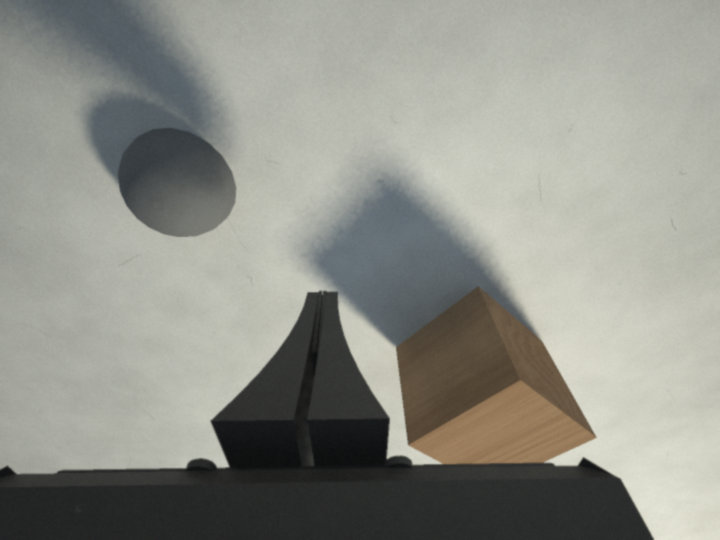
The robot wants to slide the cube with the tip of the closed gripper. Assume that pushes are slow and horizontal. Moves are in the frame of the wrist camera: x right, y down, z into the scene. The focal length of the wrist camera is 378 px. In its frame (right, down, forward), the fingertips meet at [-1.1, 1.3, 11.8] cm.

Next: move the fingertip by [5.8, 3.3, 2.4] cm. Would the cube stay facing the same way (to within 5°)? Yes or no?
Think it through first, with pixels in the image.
The push goes from [324, 312] to [486, 391].
In the image, it goes mostly right.
The center of mass is at [483, 386]. Projected to the push's height, it's at [494, 420].
The push's line passes above the center of mass.
Pushing right, above the center of mass, turns it clockwise.
Answer: No

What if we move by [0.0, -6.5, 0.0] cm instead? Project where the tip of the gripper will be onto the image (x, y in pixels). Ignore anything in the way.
[324, 105]

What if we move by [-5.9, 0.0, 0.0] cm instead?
[134, 312]

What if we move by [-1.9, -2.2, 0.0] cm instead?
[263, 242]

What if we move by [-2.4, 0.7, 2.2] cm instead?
[264, 323]
